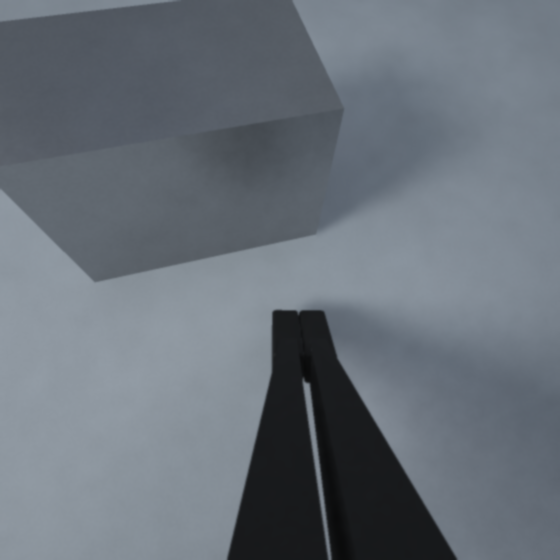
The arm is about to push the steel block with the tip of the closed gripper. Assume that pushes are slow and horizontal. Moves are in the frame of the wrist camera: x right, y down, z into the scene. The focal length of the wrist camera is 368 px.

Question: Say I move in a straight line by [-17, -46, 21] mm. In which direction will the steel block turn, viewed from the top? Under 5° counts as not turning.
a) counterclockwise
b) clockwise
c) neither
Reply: a
